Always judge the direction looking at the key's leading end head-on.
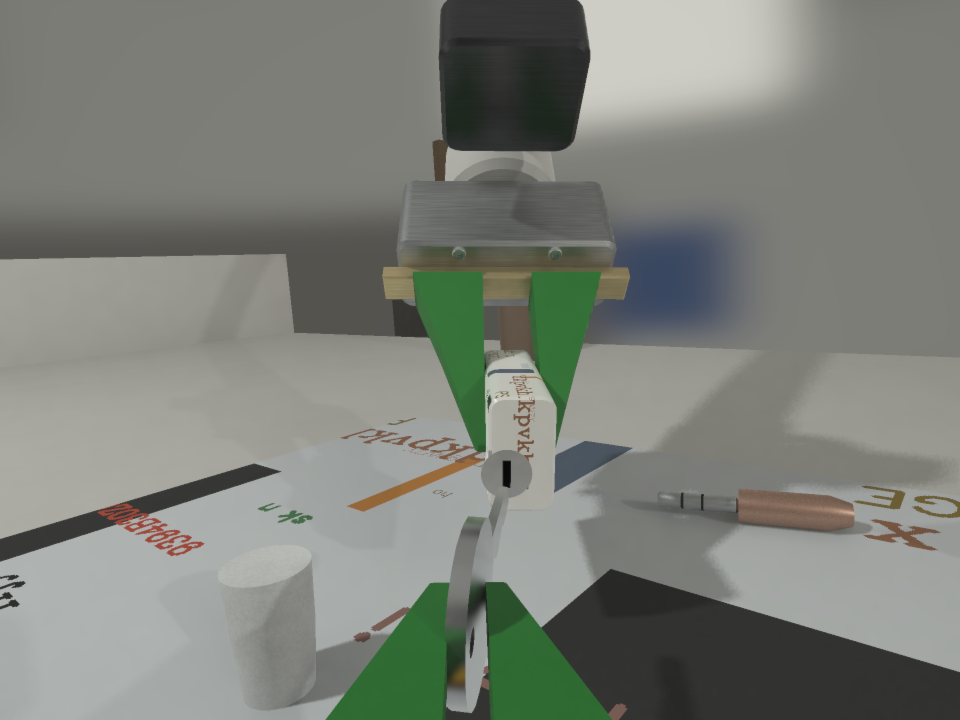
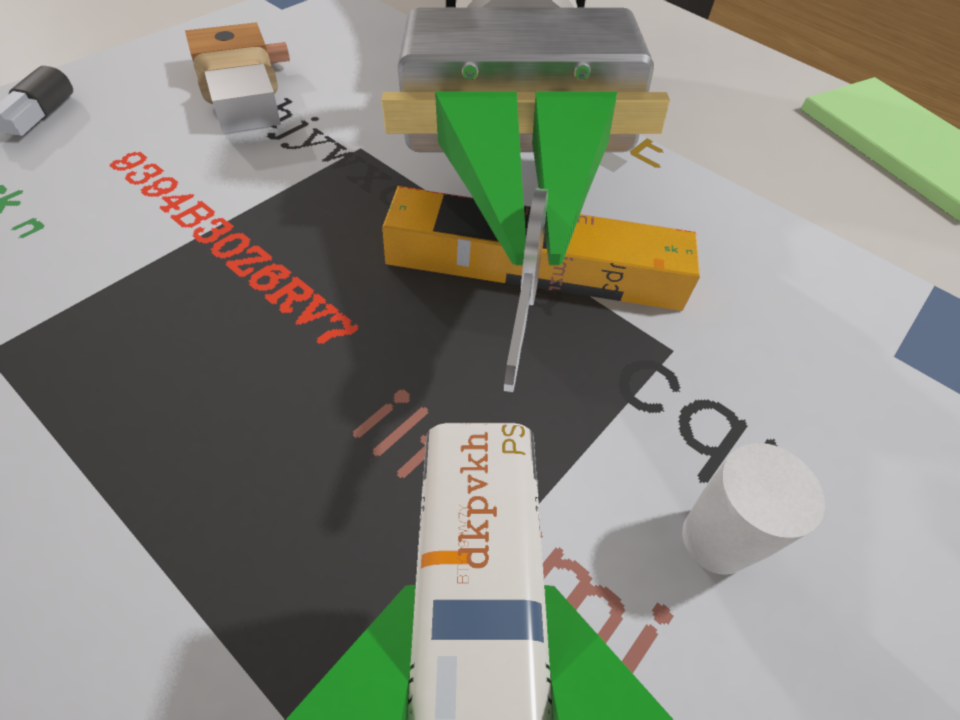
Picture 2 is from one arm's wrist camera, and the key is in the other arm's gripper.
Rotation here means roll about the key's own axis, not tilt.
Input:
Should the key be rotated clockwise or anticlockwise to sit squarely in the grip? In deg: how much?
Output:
0°
